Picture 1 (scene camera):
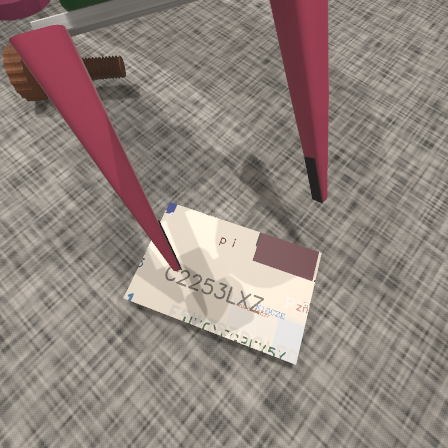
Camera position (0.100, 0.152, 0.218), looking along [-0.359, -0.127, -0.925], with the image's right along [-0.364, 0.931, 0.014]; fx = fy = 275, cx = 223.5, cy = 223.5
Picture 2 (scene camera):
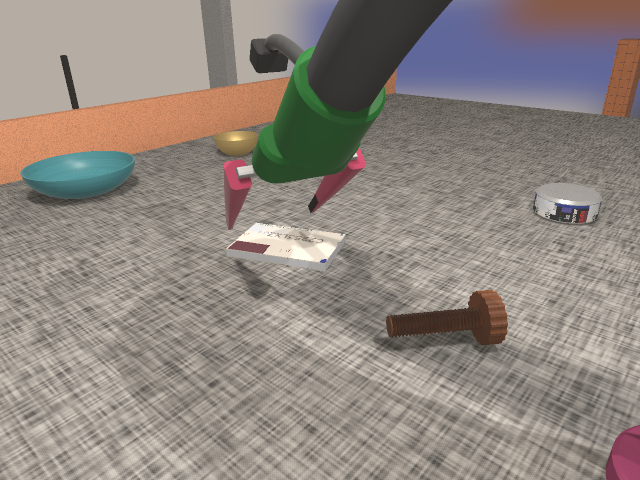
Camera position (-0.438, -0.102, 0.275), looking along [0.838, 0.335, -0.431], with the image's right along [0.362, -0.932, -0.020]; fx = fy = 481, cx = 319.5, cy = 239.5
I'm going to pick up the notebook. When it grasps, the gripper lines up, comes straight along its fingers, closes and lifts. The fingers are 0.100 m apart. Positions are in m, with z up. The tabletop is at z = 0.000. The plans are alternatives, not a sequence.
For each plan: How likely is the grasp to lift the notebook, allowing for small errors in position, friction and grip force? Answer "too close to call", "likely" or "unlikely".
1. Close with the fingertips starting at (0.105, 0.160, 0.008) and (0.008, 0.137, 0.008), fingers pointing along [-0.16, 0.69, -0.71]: likely
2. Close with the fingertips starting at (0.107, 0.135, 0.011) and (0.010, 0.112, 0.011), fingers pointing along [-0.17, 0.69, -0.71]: likely
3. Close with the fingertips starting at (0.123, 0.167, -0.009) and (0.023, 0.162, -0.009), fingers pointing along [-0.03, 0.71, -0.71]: unlikely
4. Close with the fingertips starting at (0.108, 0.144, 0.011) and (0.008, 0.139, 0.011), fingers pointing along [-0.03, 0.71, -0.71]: likely
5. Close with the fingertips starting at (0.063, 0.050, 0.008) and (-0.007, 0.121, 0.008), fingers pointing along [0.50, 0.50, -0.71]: unlikely
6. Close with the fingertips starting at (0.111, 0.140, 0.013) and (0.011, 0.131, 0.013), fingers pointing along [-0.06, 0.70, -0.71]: likely
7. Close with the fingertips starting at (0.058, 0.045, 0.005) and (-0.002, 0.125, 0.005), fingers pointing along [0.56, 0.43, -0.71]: unlikely
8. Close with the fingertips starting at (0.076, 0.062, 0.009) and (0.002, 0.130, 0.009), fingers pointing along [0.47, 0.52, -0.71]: unlikely
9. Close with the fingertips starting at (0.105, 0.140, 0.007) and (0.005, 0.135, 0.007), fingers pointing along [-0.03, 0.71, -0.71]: likely
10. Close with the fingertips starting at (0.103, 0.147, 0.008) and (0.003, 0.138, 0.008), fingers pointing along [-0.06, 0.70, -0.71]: likely
